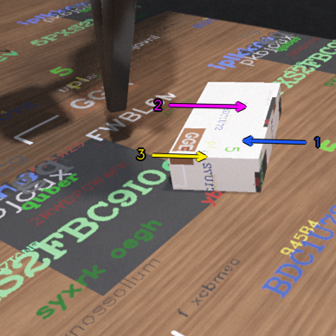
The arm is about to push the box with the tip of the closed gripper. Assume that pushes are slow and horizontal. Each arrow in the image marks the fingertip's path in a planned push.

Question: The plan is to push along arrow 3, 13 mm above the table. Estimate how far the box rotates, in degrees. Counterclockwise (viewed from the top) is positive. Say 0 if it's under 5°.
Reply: 21
